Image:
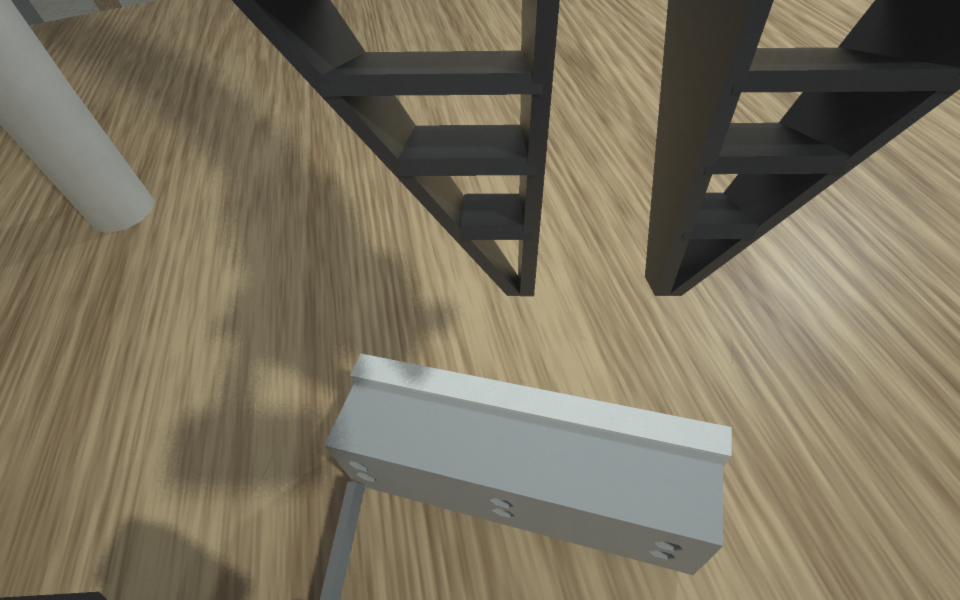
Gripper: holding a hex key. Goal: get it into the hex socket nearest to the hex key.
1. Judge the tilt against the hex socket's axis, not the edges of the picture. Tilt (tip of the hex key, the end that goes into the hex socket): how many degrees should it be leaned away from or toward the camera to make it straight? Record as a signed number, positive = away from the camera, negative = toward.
3.7°
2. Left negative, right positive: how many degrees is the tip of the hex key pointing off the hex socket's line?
-10.9°
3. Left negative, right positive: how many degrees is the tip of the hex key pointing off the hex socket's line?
-10.9°
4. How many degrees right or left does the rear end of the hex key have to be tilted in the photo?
10.9° left.
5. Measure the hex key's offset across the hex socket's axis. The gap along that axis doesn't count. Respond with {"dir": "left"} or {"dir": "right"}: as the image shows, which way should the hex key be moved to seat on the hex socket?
{"dir": "left"}
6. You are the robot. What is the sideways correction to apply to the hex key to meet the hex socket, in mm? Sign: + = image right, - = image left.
-2 mm
